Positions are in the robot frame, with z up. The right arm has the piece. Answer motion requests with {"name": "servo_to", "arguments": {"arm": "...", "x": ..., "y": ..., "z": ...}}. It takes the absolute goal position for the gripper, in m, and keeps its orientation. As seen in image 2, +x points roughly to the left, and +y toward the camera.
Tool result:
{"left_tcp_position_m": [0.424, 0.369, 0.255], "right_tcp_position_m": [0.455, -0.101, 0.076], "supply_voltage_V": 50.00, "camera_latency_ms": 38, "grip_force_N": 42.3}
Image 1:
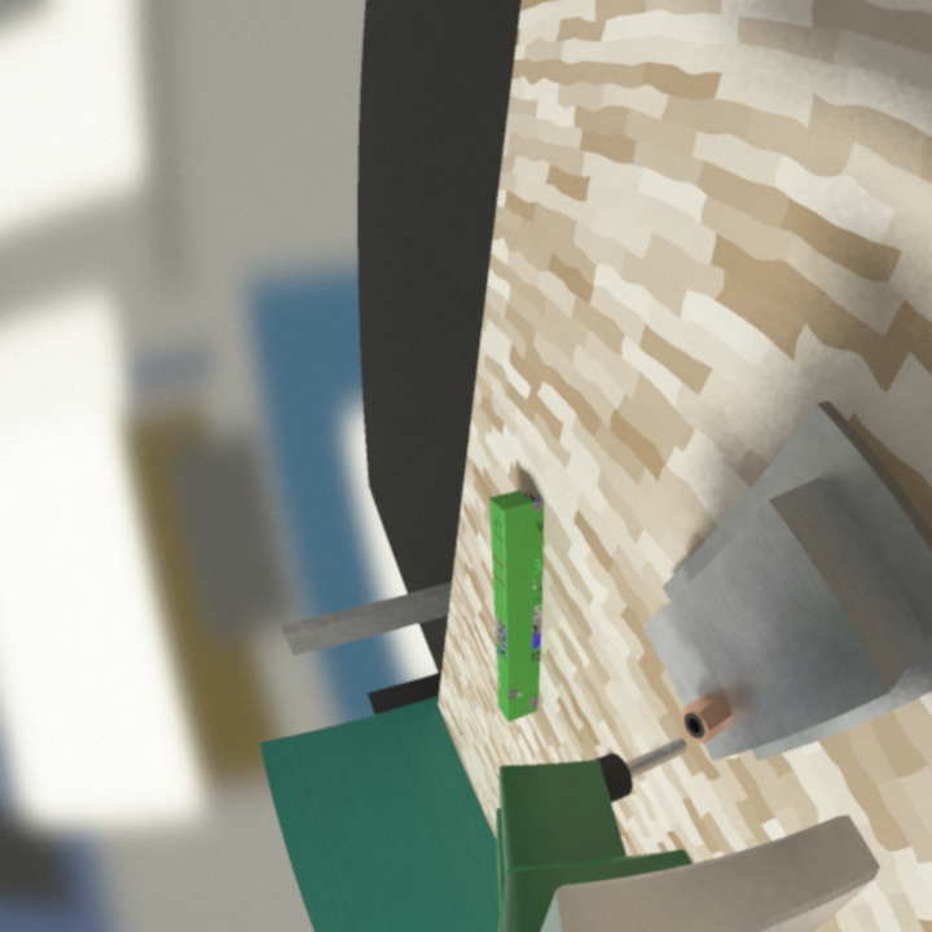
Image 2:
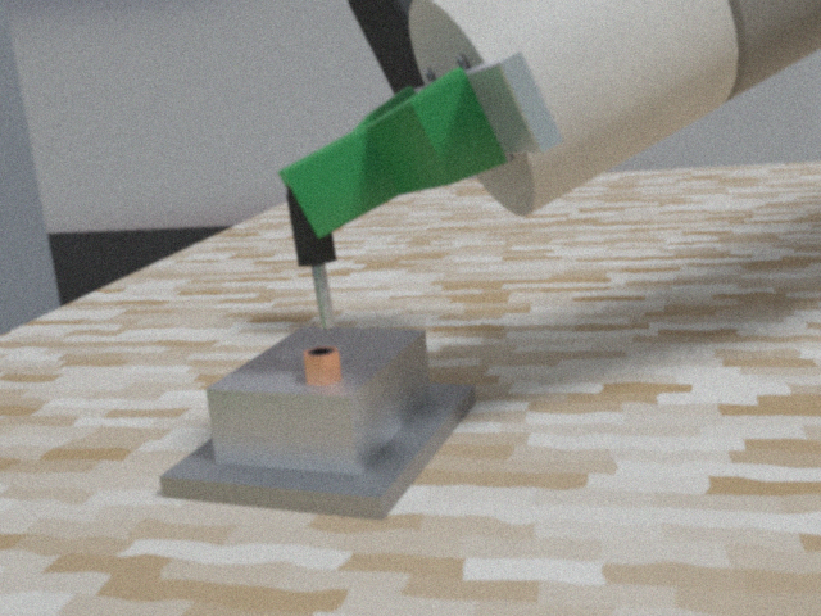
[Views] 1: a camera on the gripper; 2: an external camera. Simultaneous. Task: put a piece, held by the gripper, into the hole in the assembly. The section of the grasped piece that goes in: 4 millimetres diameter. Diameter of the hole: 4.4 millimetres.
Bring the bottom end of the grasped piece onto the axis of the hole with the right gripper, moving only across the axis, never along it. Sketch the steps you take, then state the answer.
Now at [0.455, -0.101, 0.076]
Move by [0.003, 0.001, 0.000]
x: 0.455 + 0.003 = 0.458
y: -0.101 + 0.001 = -0.100
z: 0.076 + 0.000 = 0.076
Answer: {"name": "servo_to", "arguments": {"arm": "right", "x": 0.458, "y": -0.100, "z": 0.076}}
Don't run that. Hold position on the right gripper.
{"name": "servo_to", "arguments": {"arm": "right", "x": 0.455, "y": -0.101, "z": 0.076}}
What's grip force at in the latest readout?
42.3 N
